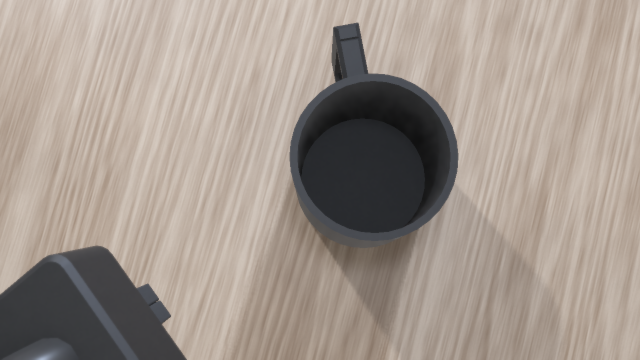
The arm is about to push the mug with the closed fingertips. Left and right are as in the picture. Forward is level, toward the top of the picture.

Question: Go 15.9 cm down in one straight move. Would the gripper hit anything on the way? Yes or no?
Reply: Yes
